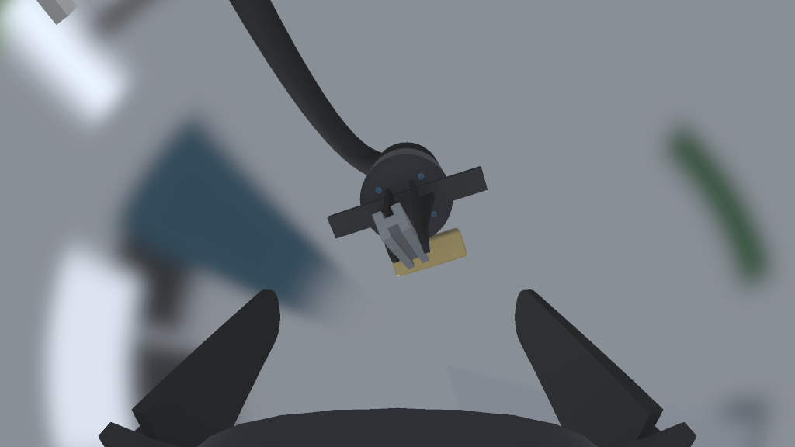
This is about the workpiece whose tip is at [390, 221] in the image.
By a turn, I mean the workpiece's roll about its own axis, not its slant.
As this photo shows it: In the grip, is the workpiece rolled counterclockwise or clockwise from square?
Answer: counterclockwise
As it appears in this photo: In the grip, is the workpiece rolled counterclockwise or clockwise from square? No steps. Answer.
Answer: counterclockwise
